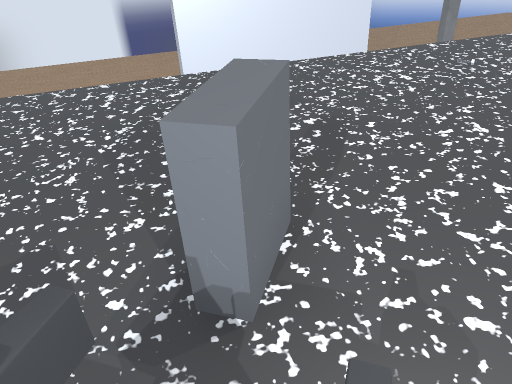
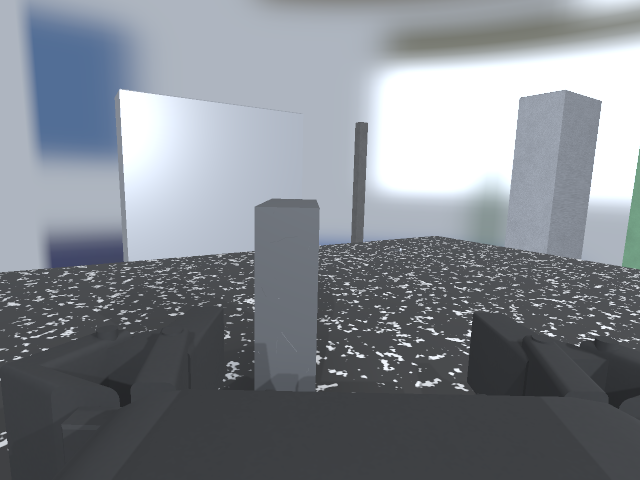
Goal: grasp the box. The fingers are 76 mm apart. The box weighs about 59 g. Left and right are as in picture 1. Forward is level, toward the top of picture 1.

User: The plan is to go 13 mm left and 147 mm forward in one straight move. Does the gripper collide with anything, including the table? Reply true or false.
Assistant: true
